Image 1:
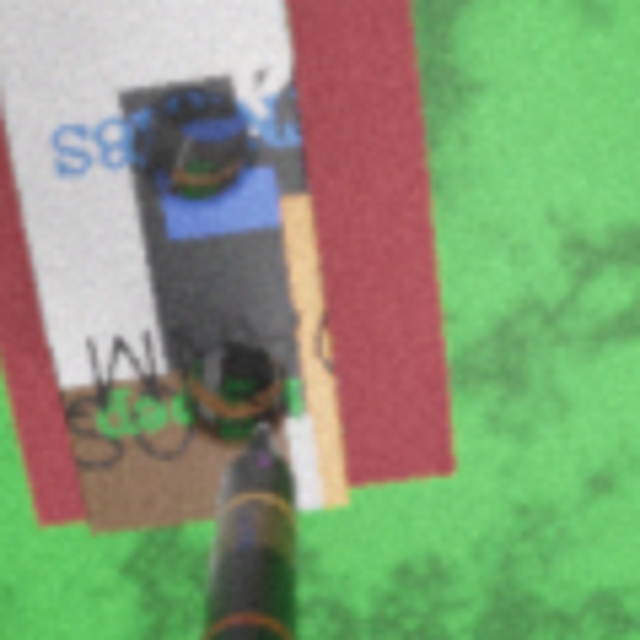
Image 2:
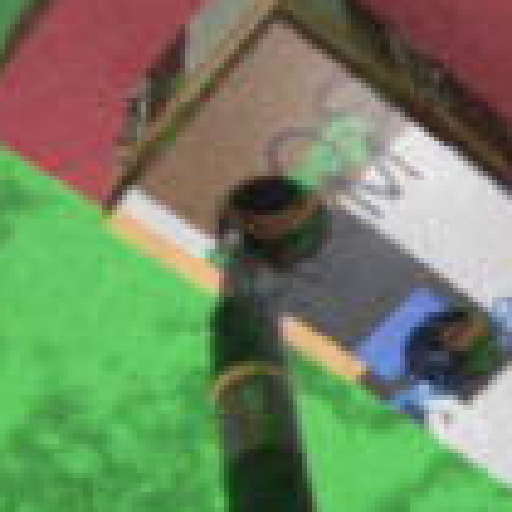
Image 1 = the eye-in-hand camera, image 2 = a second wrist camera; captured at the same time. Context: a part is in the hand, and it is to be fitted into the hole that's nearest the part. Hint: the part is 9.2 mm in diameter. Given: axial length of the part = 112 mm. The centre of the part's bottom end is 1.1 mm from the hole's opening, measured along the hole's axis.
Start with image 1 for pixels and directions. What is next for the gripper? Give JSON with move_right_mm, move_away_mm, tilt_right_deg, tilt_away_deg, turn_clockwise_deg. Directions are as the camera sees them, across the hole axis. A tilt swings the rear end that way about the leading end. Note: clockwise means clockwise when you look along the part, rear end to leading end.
{"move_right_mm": -4.1, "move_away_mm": -3.2, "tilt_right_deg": 1, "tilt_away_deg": 4, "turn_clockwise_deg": 0}
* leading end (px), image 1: (263,424)
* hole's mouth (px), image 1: (234,397)
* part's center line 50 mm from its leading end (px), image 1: (252,593)
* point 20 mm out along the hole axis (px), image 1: (229,461)
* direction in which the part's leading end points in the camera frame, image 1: [-0.02, -0.40, 0.92]
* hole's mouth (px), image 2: (270,225)
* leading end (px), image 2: (231,232)
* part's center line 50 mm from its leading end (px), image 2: (268,489)
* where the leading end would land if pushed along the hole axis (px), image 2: (231,227)
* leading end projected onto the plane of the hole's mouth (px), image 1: (263,421)
